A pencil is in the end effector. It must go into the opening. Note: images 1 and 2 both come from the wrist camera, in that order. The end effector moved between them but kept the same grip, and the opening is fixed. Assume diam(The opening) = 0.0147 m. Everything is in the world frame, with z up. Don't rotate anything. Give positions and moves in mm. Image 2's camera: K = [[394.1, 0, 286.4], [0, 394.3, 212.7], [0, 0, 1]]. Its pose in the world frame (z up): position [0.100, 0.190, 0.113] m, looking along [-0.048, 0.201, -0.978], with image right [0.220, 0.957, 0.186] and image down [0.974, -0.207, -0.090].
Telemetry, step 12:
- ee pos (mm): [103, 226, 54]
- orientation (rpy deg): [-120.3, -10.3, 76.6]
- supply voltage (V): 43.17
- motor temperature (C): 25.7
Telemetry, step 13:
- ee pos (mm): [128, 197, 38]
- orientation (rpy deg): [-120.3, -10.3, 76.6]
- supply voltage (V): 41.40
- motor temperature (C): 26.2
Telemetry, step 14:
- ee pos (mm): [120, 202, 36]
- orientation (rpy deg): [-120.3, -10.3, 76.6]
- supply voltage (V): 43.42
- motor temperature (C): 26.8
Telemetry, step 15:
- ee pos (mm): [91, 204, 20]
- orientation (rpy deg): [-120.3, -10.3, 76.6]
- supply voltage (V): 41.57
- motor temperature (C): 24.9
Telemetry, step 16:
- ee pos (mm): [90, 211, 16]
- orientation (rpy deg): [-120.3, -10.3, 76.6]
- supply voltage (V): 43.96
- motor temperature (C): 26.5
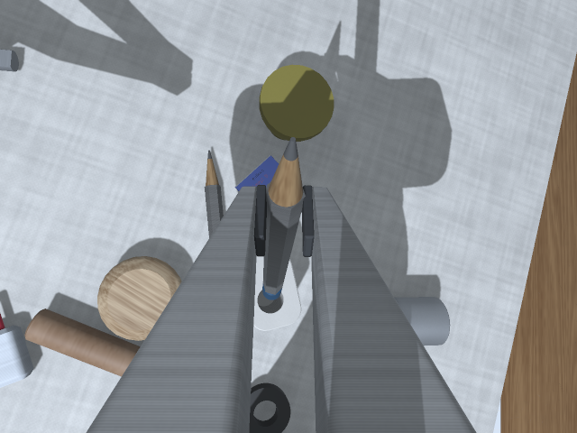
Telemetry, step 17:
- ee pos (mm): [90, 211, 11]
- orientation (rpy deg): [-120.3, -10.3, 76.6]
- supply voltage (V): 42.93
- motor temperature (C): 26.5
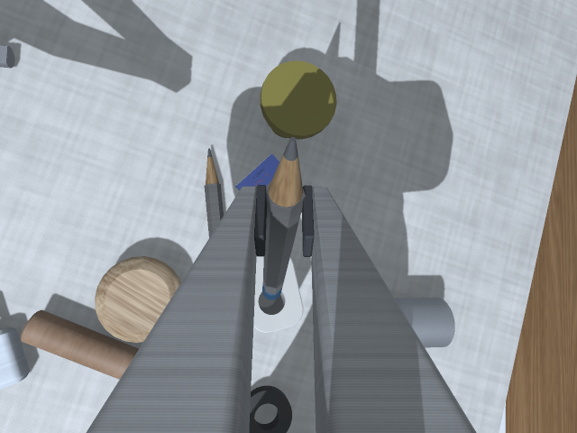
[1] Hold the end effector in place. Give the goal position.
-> [90, 211, 11]

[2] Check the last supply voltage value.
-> 42.93 V

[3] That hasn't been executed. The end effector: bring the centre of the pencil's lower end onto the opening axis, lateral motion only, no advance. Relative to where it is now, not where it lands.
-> [6, -1, 0]
